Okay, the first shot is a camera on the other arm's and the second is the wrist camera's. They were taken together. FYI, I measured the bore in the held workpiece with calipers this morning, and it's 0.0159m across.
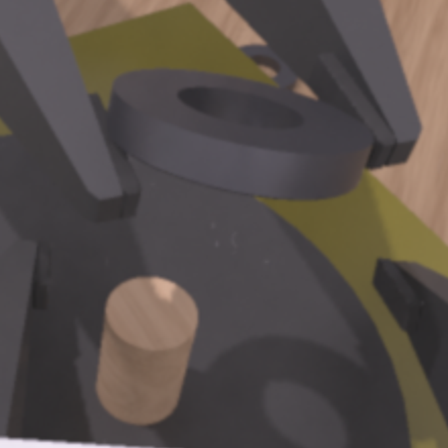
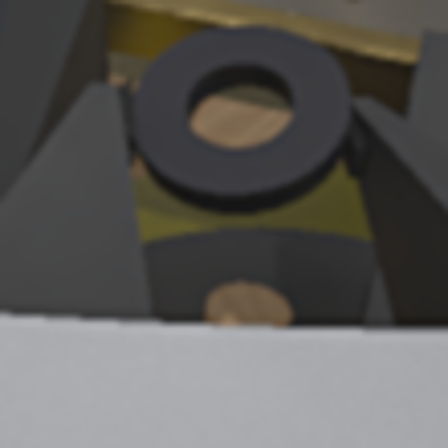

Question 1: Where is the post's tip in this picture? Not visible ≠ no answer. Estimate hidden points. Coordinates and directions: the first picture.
(151, 312)
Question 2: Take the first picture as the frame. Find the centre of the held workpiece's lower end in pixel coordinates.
(228, 149)
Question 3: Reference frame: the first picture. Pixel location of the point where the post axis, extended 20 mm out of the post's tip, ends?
(168, 225)
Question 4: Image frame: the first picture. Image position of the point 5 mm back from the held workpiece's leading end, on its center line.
(238, 111)
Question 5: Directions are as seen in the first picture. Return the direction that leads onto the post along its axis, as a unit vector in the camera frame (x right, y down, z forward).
[0.01, 0.66, 0.75]
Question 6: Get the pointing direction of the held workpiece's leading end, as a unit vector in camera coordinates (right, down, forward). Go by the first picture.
[-0.14, 0.89, 0.43]
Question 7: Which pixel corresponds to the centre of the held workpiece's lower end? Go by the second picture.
(242, 127)
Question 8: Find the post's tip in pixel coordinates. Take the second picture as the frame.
(248, 310)
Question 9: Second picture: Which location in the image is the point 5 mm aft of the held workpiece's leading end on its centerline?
(240, 106)
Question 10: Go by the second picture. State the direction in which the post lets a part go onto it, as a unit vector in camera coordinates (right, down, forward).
[-0.02, 0.88, 0.47]
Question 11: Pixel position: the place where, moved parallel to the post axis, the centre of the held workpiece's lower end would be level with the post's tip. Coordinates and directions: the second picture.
(213, 304)
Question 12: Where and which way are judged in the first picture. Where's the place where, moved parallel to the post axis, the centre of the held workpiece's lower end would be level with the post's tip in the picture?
(190, 310)
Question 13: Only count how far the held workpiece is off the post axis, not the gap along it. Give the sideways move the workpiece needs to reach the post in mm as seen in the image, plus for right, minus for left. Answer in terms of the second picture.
+6 mm
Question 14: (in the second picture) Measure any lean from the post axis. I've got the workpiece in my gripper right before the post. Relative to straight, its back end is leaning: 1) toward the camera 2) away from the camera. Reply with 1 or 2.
1
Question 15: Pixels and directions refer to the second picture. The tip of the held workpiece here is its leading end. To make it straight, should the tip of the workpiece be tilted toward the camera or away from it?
The tip should be tilted 22° toward the camera.
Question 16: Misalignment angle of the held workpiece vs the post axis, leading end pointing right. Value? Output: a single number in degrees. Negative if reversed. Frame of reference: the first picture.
-2
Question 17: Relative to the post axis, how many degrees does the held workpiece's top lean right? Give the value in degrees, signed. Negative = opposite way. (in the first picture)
2
